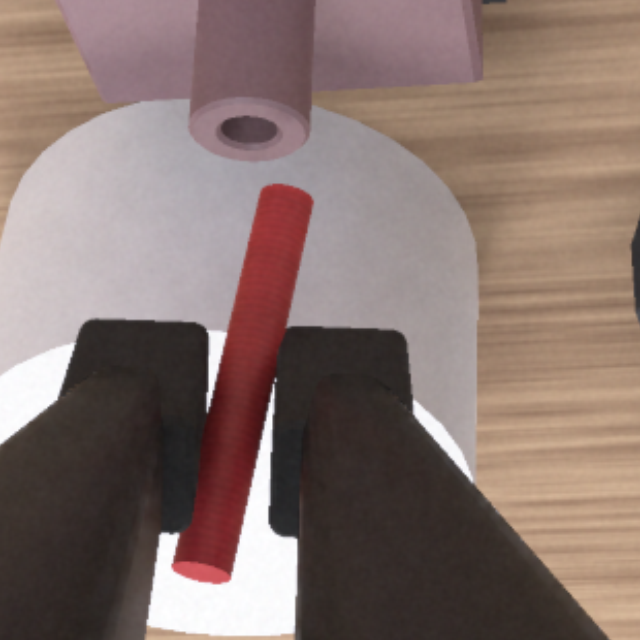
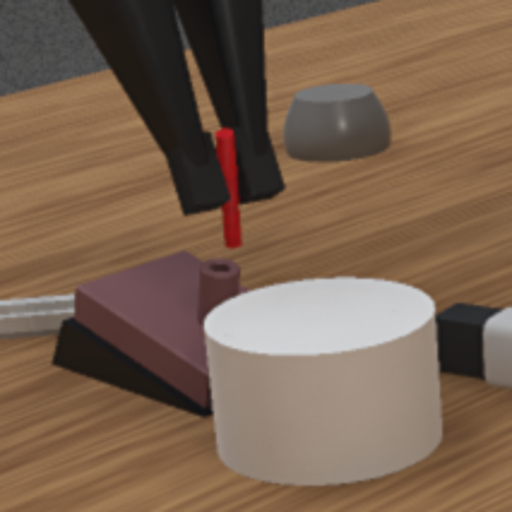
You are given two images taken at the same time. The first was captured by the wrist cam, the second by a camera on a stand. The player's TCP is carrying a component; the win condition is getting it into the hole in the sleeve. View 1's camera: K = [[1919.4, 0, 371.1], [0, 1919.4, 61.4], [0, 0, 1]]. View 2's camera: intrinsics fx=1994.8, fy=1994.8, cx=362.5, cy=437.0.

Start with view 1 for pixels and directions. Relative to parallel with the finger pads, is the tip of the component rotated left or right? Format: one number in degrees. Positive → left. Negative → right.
-9

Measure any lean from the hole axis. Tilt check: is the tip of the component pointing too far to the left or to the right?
right

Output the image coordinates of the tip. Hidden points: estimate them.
(286, 197)

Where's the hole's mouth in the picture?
(249, 133)

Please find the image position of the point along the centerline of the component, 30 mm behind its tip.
(204, 560)

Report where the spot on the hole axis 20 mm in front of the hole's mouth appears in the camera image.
(235, 360)

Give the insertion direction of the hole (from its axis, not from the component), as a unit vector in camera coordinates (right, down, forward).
[0.02, -0.84, 0.54]

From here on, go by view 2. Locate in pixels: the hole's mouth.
(220, 266)

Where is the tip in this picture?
(233, 243)

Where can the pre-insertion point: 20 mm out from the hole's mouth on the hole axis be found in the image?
(225, 193)

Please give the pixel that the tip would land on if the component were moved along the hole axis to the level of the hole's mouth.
(232, 264)

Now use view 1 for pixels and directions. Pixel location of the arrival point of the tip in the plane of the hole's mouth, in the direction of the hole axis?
(289, 135)

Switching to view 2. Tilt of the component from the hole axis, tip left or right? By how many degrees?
Right, 7°
